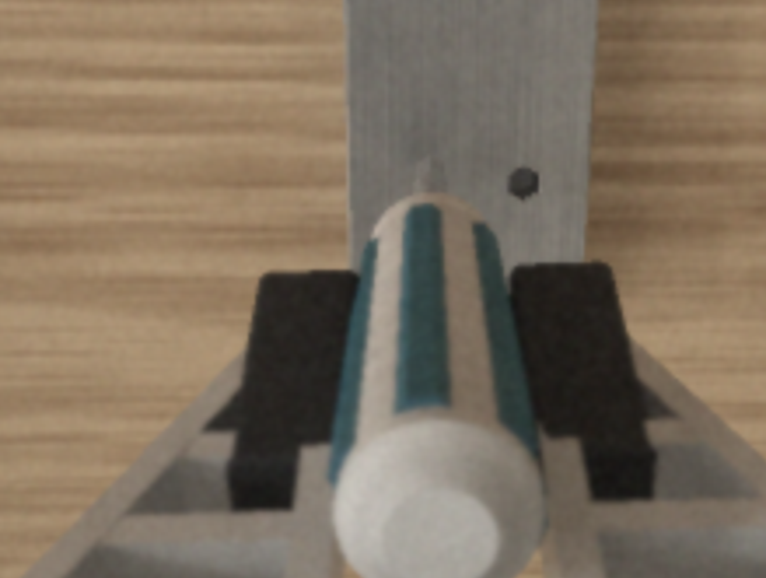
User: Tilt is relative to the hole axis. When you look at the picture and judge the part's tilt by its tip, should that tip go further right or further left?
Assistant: The tip should go further left.
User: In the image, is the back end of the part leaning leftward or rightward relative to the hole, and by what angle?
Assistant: Leftward, 3°
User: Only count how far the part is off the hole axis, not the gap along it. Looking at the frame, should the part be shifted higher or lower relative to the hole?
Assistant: Lower
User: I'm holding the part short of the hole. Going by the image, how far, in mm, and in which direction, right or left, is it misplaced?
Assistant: 13 mm, left
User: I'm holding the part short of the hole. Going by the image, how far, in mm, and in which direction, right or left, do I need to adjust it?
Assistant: 13 mm, right
